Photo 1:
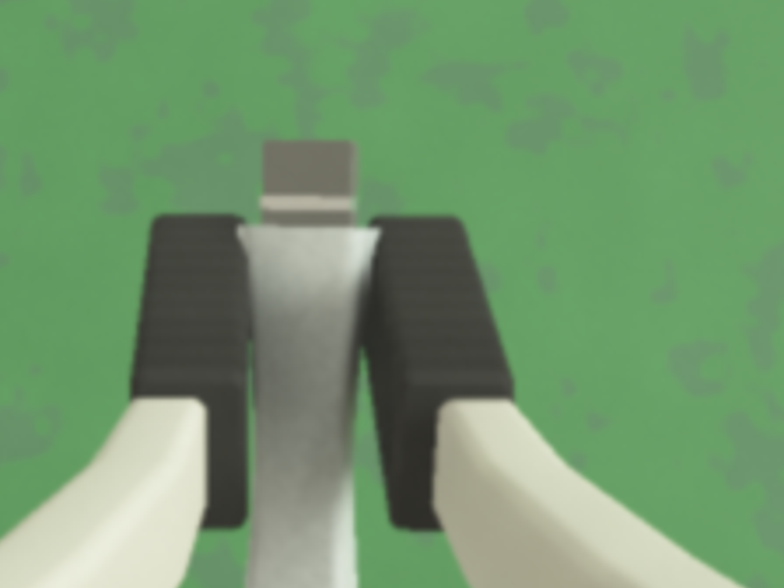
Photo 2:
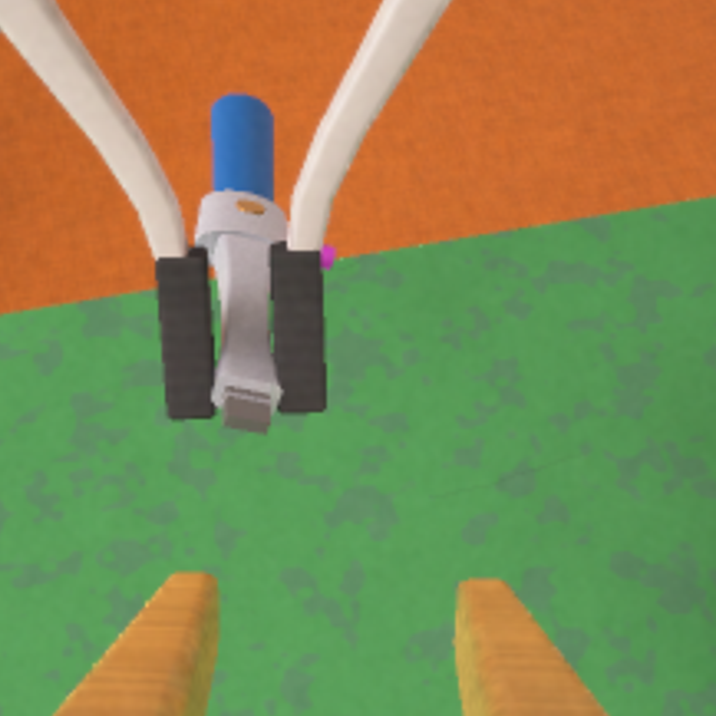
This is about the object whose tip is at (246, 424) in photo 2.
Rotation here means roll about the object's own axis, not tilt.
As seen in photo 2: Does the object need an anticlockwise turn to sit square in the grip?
Yes
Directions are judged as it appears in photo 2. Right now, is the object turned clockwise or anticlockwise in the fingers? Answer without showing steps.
Clockwise
